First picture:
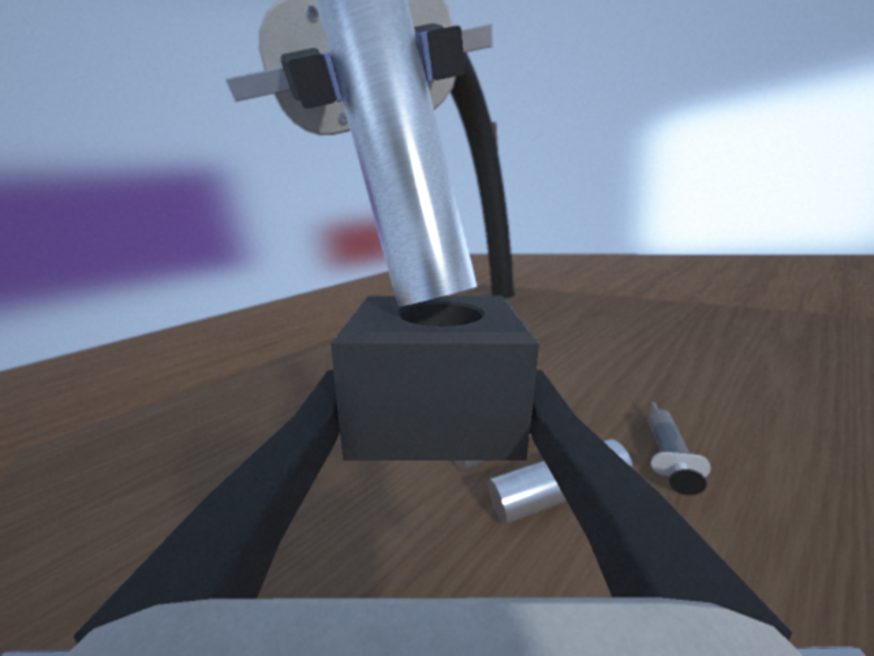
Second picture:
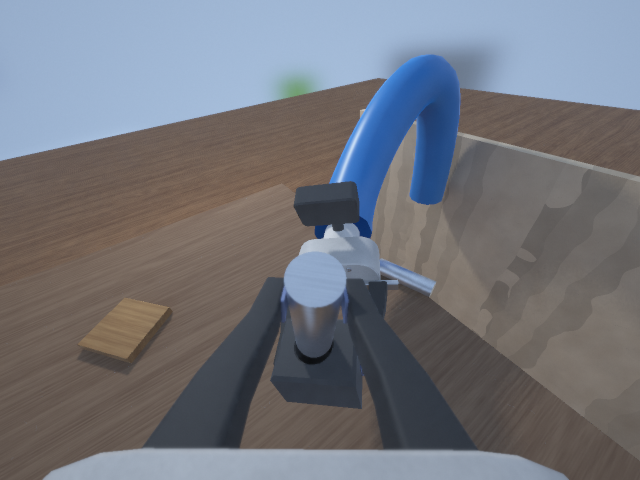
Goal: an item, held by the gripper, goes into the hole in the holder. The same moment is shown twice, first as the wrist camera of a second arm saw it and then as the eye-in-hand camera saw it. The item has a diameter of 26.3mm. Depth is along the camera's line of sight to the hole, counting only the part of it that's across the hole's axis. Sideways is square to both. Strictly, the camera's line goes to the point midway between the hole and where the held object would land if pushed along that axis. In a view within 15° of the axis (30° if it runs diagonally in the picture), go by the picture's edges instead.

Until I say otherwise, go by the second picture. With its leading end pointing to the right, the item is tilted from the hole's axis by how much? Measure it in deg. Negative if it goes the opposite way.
-6
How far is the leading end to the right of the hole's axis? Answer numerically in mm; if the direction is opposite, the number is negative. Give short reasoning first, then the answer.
Leading end at (314, 337), hole at (313, 344)
Gap along the axis ≈ 6.0 mm
Pushed straight in, it lands at (315, 341)
Its miss has a component of 3.0 px to the right
Scale that way ≈ 1.41 px/mm
Offset = 3.0 / 1.41 = 2.1 mm
Answer: 2.1
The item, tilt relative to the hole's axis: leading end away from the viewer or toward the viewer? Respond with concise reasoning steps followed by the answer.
Leading end at (314, 337)
50 mm back along its center line: (314, 312)
If it were straight, that would be at (295, 293)
The difference has a component of 21.6 px toward the viewer
At about 1.38 px/mm, that's 21.6 / 1.38 = 15.7 mm
Its back end leans asin(15.7 / 50) = 18° that way, so its leading end points away from the viewer
Answer: Away
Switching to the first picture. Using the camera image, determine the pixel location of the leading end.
(437, 296)
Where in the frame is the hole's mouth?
(440, 312)
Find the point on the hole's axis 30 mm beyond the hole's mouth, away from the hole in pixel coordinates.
(441, 218)
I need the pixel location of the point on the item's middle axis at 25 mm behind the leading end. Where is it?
(417, 219)
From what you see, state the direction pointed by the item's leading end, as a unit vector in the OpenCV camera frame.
[0.25, 0.96, 0.11]
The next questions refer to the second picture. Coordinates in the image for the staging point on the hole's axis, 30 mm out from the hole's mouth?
(303, 321)
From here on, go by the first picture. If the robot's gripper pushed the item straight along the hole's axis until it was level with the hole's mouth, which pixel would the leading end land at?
(437, 314)
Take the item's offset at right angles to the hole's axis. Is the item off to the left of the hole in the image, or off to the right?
It's off to the left.
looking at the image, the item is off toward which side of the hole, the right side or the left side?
the left side
